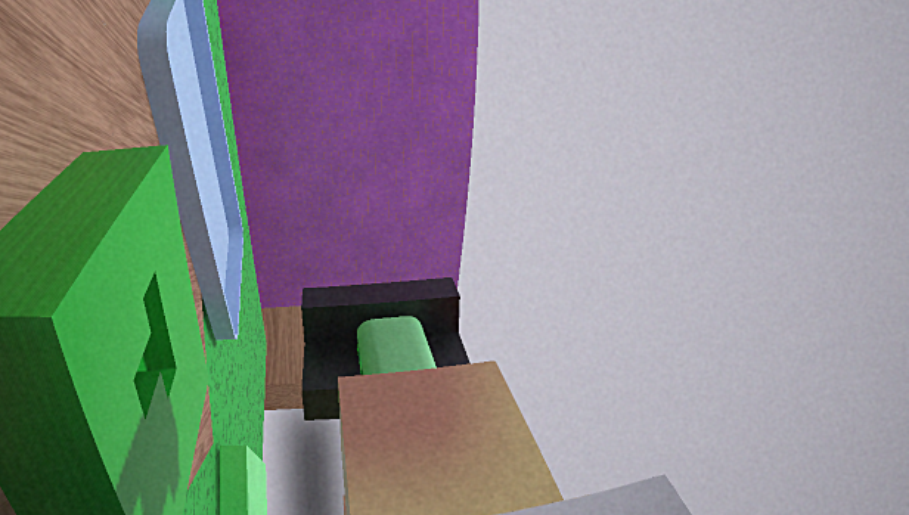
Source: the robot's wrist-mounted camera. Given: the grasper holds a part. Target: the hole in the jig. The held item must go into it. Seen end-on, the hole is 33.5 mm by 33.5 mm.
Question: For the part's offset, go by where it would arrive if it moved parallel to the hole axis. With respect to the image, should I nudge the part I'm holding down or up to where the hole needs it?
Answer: up
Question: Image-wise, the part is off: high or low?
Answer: Low
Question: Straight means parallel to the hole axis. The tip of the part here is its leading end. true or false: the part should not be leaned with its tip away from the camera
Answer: true
